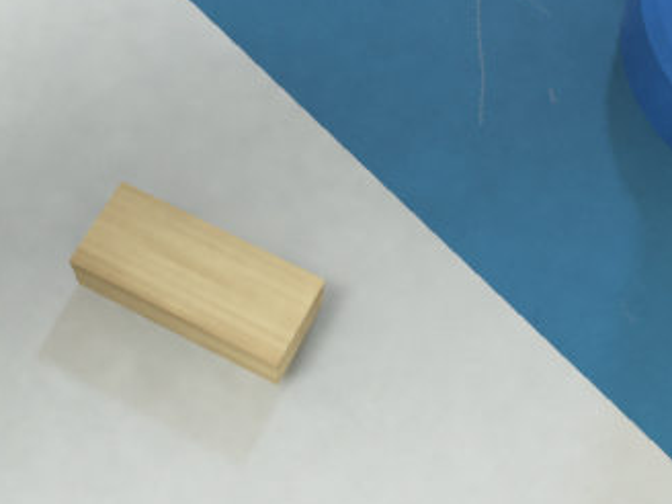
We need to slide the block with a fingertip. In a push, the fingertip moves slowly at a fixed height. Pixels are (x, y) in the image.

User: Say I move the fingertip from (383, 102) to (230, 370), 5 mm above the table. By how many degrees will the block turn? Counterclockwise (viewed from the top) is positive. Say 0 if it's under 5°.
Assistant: -51
